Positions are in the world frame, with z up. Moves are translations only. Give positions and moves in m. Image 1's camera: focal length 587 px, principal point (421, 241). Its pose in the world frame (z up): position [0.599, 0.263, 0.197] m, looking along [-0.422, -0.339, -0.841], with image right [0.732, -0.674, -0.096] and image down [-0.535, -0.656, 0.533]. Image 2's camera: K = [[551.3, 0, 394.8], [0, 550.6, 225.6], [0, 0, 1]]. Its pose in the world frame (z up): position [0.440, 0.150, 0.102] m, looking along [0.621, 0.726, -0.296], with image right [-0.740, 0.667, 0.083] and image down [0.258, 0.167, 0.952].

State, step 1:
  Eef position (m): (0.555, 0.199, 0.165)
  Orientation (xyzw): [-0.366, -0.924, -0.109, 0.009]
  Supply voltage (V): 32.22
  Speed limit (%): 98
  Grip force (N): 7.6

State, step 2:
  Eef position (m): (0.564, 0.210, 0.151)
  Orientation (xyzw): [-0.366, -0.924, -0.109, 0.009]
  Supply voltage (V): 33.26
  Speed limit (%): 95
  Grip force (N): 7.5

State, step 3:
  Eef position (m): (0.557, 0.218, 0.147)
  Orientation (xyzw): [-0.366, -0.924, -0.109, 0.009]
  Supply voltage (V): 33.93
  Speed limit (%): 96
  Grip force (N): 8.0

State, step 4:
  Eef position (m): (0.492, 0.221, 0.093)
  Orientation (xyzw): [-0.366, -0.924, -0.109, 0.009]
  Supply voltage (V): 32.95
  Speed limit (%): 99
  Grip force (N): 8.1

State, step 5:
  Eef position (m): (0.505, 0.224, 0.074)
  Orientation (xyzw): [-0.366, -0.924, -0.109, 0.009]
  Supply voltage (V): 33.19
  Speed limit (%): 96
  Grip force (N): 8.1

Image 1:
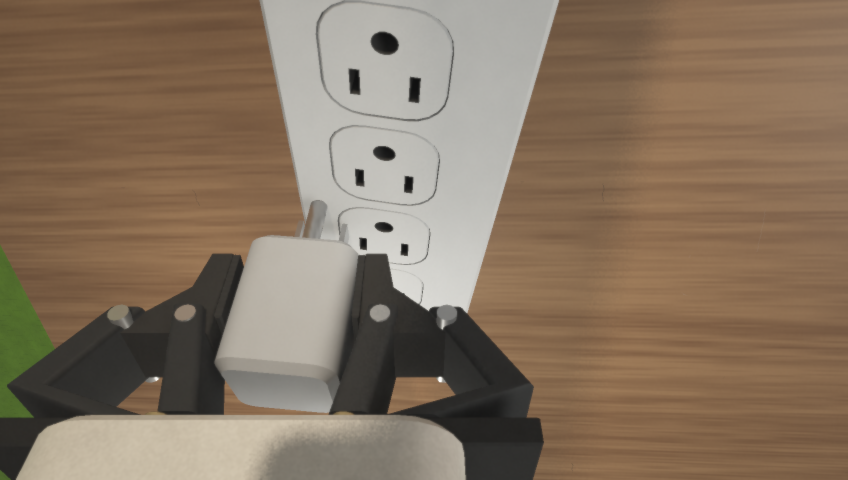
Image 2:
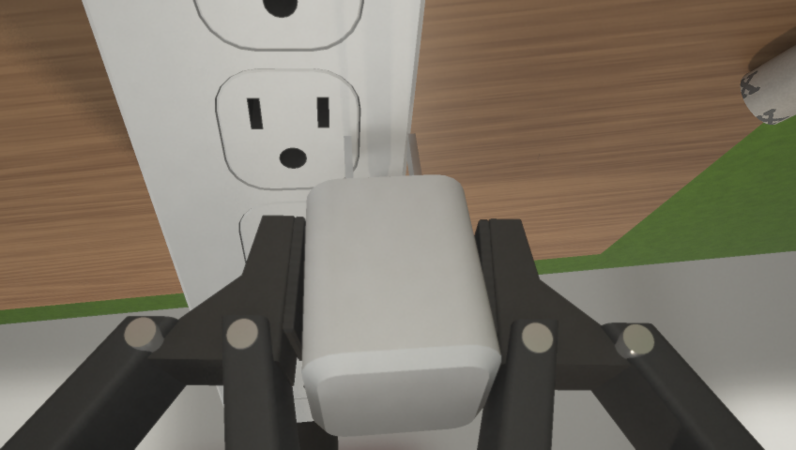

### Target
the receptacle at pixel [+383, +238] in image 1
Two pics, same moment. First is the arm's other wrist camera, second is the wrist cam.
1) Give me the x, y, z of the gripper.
(0.505, 0.224, 0.074)
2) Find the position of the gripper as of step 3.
(0.557, 0.218, 0.147)
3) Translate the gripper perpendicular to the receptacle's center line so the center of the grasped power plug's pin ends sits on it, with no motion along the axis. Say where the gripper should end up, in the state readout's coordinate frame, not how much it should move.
(0.512, 0.206, 0.071)
